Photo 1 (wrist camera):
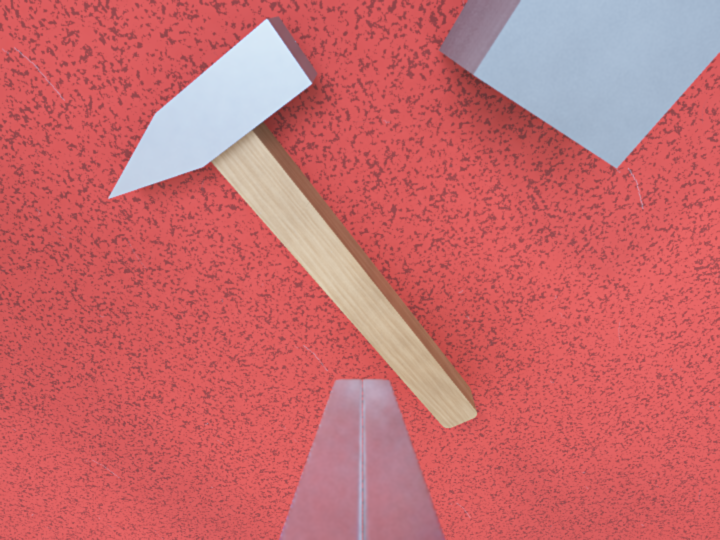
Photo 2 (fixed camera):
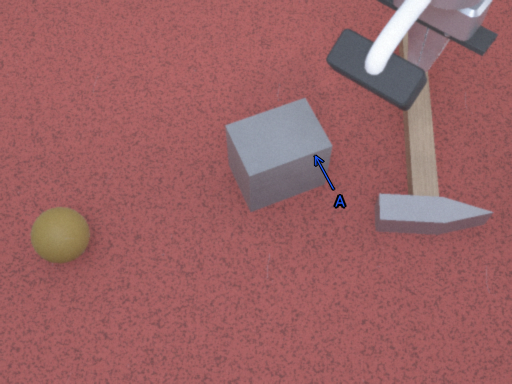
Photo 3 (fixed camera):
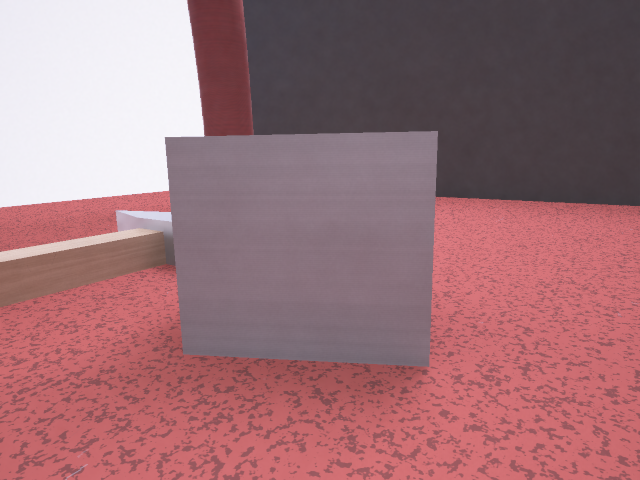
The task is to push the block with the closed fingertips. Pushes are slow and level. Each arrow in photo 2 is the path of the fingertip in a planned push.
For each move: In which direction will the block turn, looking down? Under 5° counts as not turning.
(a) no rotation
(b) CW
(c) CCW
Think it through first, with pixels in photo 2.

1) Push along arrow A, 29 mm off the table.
Center of mass: [277, 156]
Path: [333, 189] to [315, 156]
Looking along the push, its line passes 40 mm right of the center of mass.
Pushing on the right turns it counterclockwise.
Answer: c
